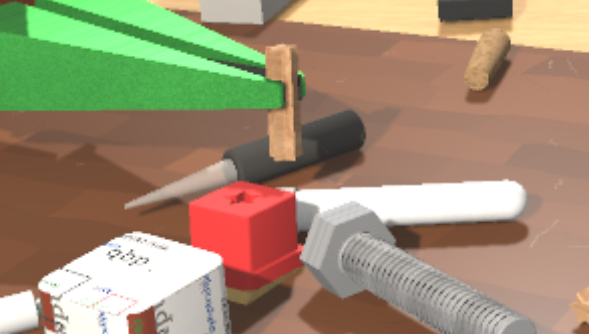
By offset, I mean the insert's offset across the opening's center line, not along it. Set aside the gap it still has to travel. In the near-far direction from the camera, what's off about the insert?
It's too far from the camera.
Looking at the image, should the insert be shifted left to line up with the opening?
Yes
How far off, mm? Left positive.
-14.6 mm
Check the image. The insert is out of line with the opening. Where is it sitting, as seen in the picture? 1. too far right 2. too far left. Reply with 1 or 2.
1
